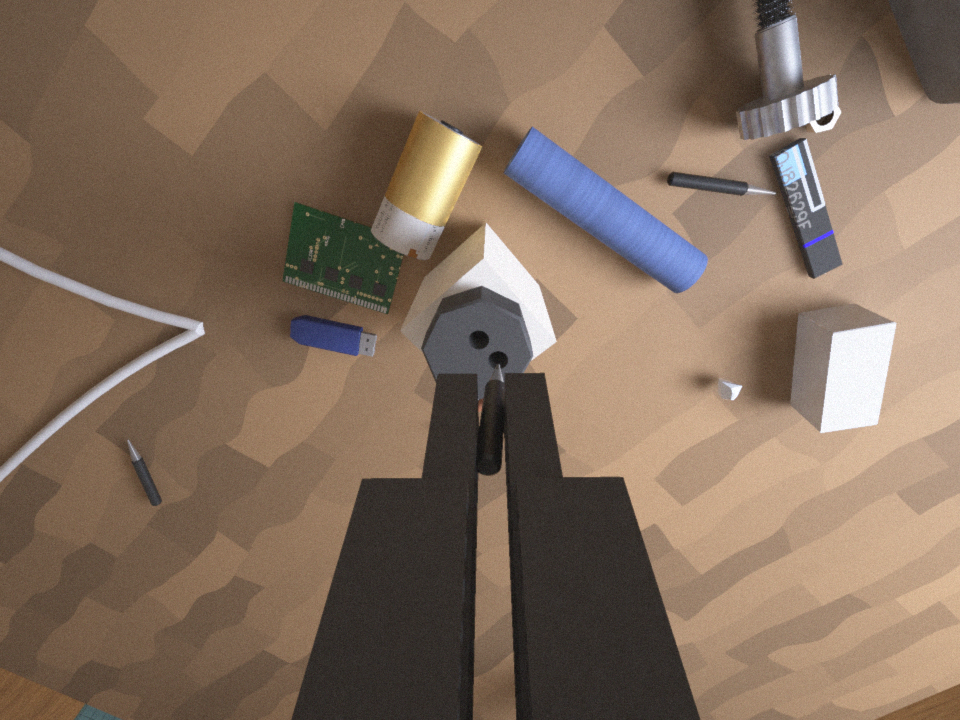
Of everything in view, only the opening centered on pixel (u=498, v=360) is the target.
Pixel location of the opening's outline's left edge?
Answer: (487, 360)
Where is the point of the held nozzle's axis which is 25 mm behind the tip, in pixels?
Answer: (494, 401)
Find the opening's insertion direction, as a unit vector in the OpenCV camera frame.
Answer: [0.01, -0.44, 0.90]
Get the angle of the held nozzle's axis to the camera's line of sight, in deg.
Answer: 26
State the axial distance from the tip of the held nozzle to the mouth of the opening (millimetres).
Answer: 18.5
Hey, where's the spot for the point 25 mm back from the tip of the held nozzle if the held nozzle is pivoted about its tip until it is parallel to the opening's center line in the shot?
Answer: (499, 402)
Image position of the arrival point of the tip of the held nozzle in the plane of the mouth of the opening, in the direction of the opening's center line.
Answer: (497, 344)
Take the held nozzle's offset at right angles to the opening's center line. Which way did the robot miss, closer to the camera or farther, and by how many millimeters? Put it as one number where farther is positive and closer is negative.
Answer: -6.9 mm
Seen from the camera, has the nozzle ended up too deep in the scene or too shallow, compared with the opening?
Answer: Too shallow
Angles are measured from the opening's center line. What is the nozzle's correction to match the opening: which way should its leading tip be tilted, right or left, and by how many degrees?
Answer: Left, 3 degrees
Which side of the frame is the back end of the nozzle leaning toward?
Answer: Left
